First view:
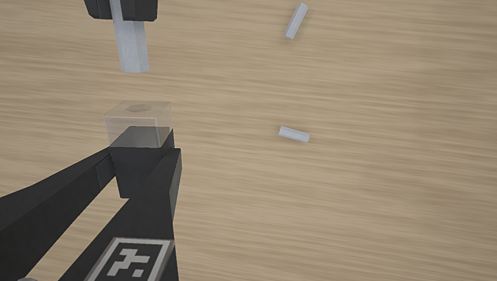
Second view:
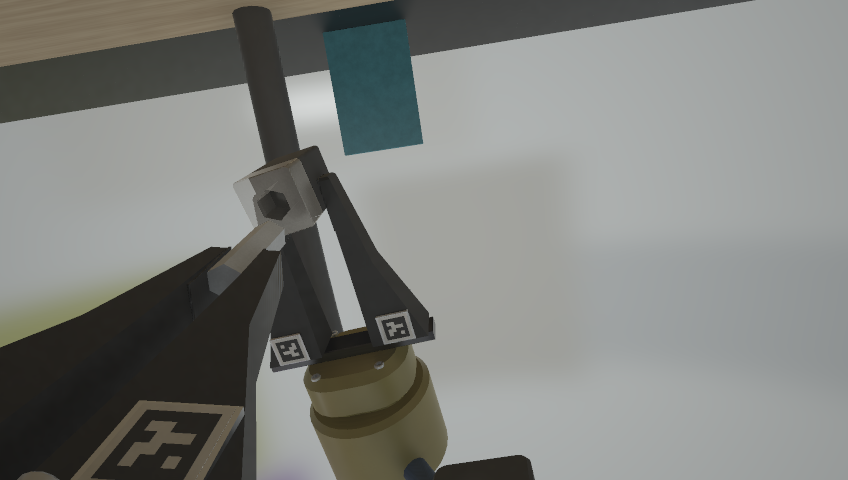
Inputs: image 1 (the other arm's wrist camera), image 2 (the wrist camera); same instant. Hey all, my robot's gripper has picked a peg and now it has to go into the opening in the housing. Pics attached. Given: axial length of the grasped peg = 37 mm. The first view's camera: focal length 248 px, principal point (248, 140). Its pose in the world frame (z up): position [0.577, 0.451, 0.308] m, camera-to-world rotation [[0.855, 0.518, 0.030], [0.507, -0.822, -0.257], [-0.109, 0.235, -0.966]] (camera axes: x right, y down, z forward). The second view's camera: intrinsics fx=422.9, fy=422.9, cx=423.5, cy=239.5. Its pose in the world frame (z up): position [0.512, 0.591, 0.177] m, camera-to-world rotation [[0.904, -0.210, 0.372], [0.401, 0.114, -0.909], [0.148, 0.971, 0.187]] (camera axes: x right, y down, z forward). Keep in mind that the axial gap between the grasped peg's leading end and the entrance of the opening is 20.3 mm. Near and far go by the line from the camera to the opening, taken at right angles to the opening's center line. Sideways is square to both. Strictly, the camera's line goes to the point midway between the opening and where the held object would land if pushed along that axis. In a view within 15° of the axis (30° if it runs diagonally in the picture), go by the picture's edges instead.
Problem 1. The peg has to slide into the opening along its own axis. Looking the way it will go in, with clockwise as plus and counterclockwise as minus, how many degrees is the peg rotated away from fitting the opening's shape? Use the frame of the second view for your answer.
+22°
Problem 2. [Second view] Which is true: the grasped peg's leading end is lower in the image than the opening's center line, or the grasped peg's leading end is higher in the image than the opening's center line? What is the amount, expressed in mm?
lower, 5 mm
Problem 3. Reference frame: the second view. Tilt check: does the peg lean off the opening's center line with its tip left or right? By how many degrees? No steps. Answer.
0°
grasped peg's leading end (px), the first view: (135, 70)
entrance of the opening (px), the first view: (139, 108)
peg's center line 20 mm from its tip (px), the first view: (128, 21)
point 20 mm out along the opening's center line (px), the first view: (133, 68)
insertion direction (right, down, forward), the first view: [-0.05, 0.90, 0.43]
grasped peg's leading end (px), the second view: (270, 235)
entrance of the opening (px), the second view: (273, 205)
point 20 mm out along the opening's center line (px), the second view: (255, 222)
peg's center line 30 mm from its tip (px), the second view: (236, 271)
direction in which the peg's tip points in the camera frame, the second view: [0.02, -0.38, 0.92]
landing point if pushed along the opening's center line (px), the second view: (287, 217)
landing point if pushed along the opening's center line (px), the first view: (141, 112)
